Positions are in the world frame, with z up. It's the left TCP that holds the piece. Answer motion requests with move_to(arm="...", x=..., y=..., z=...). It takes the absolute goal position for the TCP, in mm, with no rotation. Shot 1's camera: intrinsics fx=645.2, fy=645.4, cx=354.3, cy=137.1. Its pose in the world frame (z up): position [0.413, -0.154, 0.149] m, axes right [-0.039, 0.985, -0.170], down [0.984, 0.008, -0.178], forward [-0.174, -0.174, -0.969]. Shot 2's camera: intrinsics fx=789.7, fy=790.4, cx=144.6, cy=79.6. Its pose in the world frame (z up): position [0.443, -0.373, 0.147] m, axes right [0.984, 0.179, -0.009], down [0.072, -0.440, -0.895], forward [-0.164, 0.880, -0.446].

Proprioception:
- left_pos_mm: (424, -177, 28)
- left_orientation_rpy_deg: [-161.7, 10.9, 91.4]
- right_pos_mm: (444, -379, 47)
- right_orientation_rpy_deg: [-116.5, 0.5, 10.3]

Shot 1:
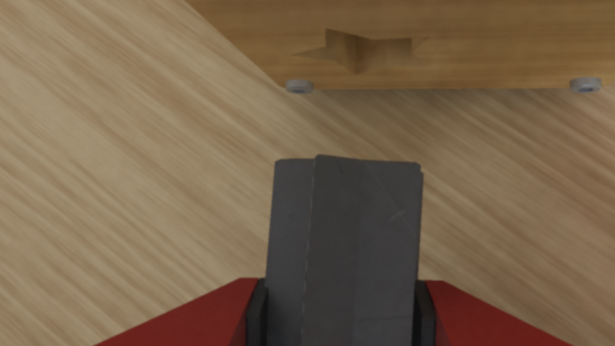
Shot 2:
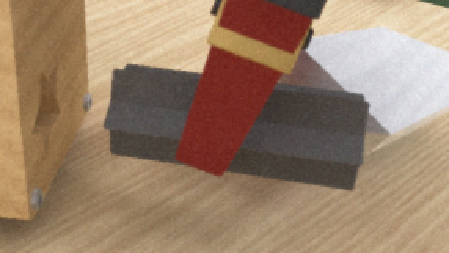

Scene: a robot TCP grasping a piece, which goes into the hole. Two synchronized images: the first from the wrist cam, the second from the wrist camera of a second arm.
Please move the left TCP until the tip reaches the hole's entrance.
move_to(arm="left", x=403, y=-176, z=25)
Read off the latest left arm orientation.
[-161.7, 10.9, 91.4]
